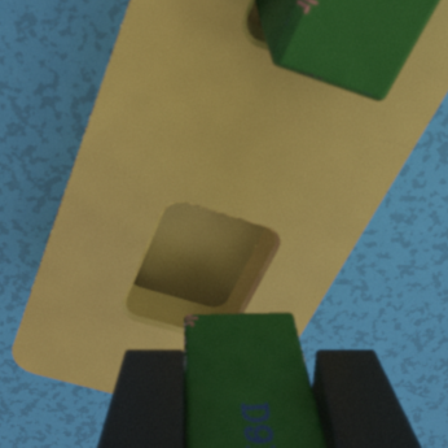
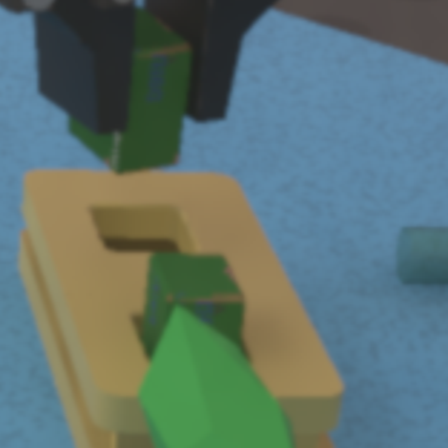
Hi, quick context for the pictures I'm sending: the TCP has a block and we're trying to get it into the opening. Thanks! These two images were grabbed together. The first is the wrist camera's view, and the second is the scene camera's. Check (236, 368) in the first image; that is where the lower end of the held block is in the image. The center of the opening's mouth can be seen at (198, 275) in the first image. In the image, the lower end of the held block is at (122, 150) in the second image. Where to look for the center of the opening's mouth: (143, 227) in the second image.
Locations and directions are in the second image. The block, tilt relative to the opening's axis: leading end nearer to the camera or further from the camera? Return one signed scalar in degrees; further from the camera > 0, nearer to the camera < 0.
+5
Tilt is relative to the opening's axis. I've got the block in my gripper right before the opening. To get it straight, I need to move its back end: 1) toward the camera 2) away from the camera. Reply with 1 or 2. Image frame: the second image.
2
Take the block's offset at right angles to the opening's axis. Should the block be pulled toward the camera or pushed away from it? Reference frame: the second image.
pushed
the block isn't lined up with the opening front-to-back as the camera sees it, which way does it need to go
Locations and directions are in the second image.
back, away from the camera
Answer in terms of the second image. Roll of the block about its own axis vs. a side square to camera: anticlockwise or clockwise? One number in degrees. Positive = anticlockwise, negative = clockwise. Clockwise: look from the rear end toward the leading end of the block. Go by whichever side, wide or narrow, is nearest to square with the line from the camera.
+32
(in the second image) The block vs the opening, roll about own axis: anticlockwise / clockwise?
anticlockwise
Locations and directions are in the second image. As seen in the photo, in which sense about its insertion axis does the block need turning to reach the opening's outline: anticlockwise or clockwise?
clockwise
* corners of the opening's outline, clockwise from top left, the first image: (169, 200), (281, 234), (224, 342), (120, 314)
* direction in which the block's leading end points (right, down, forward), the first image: [-0.03, -0.34, 0.94]
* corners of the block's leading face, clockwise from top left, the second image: (71, 134), (127, 126), (174, 166), (117, 175)
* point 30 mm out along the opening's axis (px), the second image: (158, 58)
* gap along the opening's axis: 13.9 mm
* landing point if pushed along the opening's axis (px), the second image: (116, 227)
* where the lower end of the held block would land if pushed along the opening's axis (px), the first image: (230, 284)
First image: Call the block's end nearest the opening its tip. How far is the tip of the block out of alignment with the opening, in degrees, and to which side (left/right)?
2 degrees, left
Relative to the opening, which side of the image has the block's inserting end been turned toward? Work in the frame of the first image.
Left
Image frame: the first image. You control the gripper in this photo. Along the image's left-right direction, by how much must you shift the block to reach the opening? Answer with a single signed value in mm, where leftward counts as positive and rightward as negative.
+4.5 mm
